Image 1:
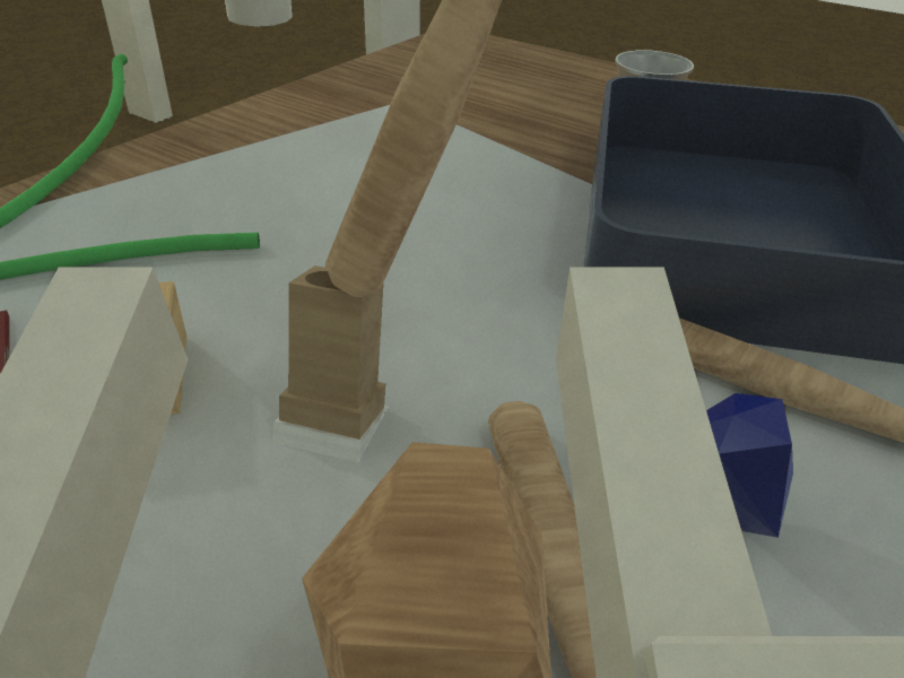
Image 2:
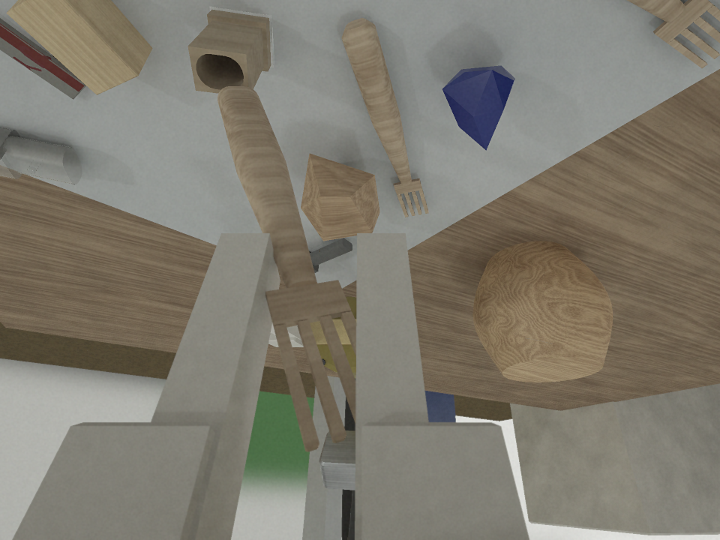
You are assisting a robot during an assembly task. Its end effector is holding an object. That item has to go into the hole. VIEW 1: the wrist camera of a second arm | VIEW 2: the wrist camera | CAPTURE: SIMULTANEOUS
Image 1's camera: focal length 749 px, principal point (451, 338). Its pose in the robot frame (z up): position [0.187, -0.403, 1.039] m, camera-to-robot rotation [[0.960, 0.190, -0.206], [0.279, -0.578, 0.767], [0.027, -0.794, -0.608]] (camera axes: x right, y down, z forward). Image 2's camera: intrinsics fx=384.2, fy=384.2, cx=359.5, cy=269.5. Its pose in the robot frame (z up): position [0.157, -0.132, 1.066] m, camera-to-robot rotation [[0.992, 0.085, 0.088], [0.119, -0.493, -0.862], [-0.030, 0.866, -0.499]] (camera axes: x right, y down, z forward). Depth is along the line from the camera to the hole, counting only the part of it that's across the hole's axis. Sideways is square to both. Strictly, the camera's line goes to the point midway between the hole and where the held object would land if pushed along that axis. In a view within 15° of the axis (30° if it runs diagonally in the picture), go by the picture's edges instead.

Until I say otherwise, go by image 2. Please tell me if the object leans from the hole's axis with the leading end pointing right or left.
Left
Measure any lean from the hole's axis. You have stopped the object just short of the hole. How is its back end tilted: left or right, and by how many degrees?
Right, 17.0°
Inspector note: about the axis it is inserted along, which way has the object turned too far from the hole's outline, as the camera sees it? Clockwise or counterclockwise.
clockwise
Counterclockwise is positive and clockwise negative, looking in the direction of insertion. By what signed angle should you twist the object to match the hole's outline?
+2.4°
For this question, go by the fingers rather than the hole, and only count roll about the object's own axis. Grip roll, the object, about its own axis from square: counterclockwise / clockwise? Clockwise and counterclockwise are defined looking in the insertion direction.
Clockwise
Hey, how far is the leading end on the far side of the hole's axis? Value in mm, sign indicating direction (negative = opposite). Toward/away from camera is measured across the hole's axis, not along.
3
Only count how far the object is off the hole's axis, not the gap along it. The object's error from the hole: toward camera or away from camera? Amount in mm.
Away from camera, 3 mm.
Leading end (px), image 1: (348, 286)
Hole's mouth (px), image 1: (337, 280)
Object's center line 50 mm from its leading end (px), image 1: (419, 123)
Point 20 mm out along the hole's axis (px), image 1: (339, 213)
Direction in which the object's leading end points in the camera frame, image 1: [-0.42, 0.78, 0.46]
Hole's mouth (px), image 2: (220, 73)
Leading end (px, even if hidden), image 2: (237, 96)
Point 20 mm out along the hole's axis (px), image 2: (206, 93)
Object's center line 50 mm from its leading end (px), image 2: (259, 159)
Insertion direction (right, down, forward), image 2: [0.00, -0.73, 0.69]
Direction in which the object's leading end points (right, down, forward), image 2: [-0.34, -0.71, 0.61]
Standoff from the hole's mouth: 2 mm
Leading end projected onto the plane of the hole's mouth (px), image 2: (238, 94)
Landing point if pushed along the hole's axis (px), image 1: (347, 293)
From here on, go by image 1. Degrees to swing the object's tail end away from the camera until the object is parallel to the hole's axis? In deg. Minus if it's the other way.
8.3
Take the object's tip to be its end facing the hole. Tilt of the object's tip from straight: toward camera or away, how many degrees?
Away, 8.3°
